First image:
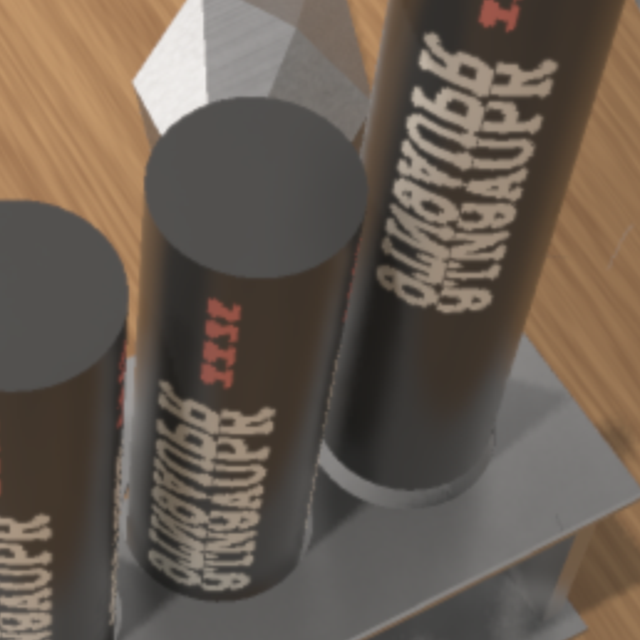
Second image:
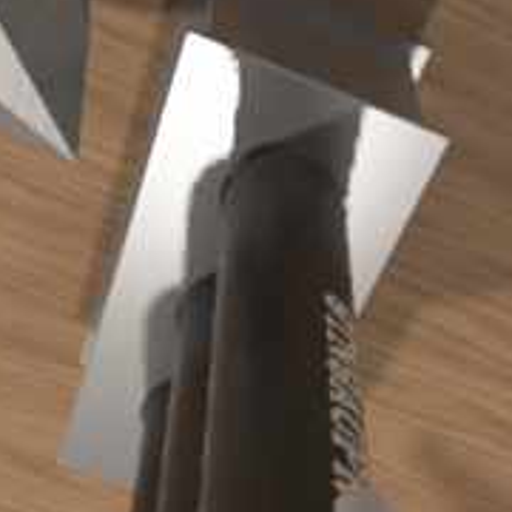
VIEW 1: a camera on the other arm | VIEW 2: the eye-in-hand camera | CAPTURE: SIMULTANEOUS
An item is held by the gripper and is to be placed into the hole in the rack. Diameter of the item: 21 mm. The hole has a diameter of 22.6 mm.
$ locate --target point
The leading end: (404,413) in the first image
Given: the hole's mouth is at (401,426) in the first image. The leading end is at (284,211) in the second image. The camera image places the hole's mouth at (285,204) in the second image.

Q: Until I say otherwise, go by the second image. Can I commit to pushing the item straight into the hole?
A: Yes. It's lined up and straight, so slide it straight in.
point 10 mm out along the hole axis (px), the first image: (411,383)
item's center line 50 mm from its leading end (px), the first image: (465,161)
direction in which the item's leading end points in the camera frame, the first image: [0.00, 0.51, 0.86]
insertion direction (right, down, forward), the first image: [0.00, 0.51, 0.86]
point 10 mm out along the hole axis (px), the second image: (285,233)
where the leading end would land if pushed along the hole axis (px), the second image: (284,203)
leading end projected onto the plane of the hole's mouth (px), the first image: (401,425)
